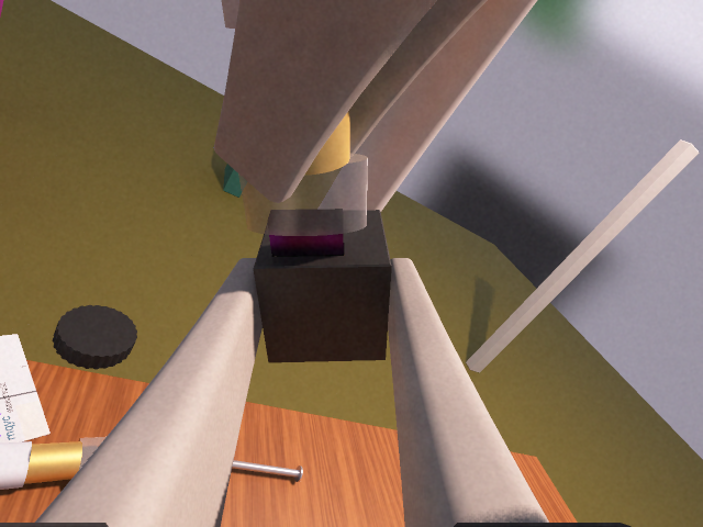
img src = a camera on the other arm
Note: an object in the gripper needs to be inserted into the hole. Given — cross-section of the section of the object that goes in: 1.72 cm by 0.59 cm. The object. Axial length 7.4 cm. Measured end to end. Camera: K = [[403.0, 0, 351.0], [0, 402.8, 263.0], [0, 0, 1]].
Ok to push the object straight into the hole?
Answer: Yes. It's lined up and straight, so push it straight in.

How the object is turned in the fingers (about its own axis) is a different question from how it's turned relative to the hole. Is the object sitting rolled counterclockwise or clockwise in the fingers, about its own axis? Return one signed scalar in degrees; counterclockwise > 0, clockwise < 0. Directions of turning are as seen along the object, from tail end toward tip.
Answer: 28
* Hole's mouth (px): (309, 249)
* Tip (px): (308, 249)
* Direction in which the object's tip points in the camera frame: [0.00, 0.83, 0.55]
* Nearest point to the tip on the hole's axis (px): (308, 249)
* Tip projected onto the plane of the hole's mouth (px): (308, 249)
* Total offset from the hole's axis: 0.1 mm
